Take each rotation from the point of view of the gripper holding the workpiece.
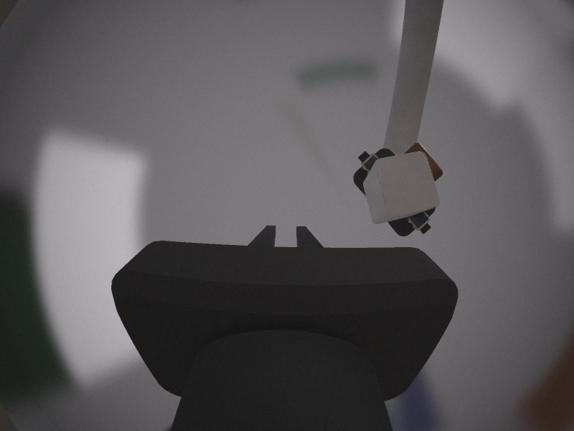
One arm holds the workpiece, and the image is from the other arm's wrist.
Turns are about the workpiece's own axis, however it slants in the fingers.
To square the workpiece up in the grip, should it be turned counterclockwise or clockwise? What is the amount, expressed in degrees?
27.7 degrees clockwise

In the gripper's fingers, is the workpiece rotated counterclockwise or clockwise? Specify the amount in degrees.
27.7 degrees counterclockwise
